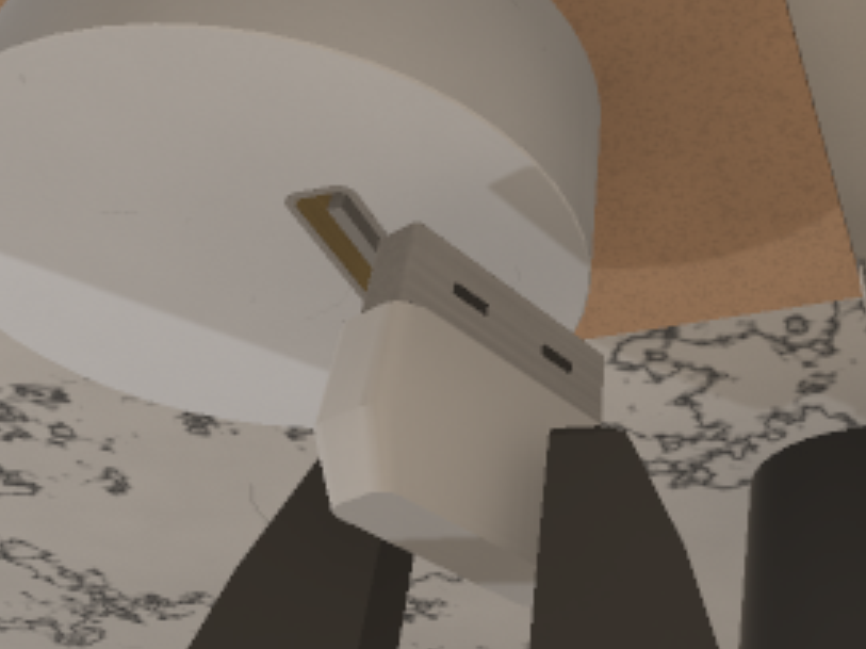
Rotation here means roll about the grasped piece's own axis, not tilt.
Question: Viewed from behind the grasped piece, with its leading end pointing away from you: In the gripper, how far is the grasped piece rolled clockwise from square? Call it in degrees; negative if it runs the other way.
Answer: -28
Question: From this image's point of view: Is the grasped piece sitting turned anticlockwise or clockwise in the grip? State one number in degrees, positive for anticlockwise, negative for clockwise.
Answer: +28
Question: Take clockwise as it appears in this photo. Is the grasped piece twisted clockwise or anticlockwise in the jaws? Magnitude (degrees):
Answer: anticlockwise, 28°
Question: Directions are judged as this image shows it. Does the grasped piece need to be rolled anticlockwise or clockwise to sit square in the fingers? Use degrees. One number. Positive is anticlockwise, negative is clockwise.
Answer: -28
